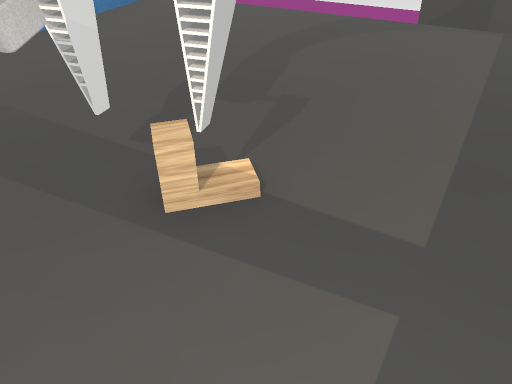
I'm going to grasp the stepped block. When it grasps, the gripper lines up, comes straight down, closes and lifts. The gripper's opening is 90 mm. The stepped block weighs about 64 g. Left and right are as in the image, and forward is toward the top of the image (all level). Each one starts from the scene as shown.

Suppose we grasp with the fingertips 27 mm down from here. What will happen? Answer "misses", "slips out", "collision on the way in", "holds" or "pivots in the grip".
holds

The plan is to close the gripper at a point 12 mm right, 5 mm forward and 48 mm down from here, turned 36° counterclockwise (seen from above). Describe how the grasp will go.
It's held firmly, and lifts cleanly.

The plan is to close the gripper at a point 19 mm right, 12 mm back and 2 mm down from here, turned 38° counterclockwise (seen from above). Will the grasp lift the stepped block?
No.

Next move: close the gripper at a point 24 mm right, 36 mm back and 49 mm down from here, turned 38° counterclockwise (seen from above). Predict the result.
It's held firmly, and lifts cleanly.

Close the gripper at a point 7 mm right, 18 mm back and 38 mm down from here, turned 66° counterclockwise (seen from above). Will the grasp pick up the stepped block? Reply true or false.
true

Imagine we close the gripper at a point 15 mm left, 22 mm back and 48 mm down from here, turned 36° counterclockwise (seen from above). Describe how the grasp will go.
A finger hits the stepped block on the way in.

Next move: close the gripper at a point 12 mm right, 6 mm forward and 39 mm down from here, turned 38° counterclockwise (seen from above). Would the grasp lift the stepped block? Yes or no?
Yes

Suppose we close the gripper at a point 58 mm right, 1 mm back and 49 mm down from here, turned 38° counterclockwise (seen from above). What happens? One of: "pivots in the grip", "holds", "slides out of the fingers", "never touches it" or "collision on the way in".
collision on the way in

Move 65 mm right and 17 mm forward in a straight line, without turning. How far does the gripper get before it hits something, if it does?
All the way

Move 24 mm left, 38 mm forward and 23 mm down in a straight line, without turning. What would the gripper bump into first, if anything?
The stepped block

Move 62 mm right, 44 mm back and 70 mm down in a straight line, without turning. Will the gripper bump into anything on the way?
Yes.

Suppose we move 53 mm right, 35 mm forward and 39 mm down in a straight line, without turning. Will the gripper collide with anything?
No
